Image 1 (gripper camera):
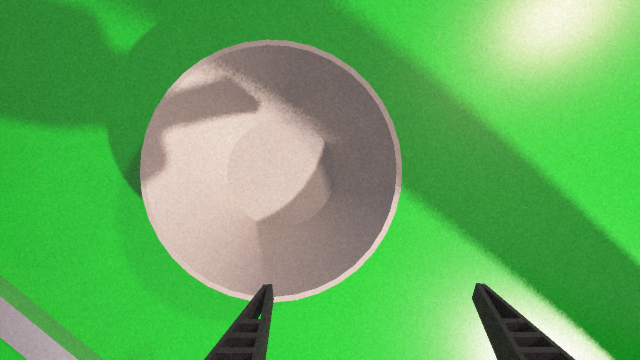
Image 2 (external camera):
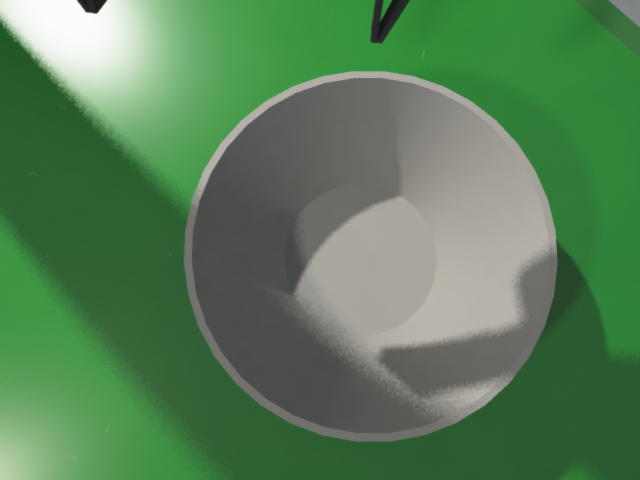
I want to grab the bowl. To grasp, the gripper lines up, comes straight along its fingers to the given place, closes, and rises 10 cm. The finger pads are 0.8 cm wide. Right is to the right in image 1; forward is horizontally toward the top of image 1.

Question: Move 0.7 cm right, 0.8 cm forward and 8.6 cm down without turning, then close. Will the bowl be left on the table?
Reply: Yes.

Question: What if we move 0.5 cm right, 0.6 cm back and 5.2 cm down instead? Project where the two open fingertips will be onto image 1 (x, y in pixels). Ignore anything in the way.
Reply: [295, 273] and [441, 273]
